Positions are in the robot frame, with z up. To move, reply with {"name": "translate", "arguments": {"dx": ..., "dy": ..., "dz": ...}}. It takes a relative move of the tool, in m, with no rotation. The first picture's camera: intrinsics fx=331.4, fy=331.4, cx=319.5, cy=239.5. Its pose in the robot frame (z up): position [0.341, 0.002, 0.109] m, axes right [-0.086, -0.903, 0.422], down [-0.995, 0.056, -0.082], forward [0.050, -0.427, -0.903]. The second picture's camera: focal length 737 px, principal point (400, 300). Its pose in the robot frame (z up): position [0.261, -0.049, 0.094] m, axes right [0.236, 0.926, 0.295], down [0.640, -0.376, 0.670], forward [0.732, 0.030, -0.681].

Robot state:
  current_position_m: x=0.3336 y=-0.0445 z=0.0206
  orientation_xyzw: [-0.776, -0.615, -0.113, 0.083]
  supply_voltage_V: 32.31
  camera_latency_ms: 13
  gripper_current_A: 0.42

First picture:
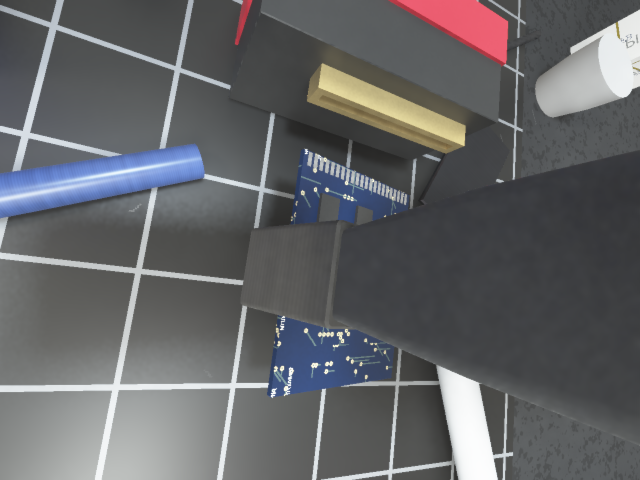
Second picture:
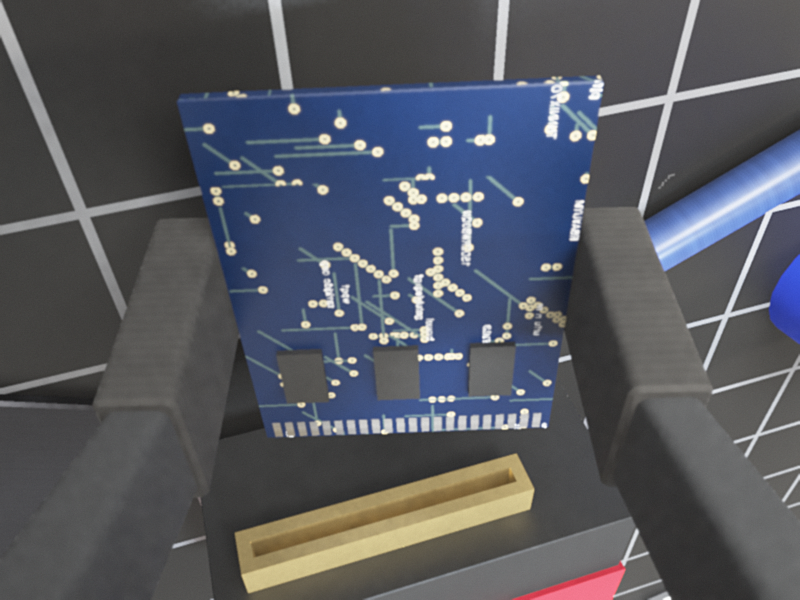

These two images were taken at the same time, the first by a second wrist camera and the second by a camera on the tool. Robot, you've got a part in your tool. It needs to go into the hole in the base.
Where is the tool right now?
x=0.3336 y=-0.0445 z=0.0206
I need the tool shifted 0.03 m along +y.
{"name": "translate", "arguments": {"dx": 0.0000, "dy": 0.0300, "dz": 0.0000}}
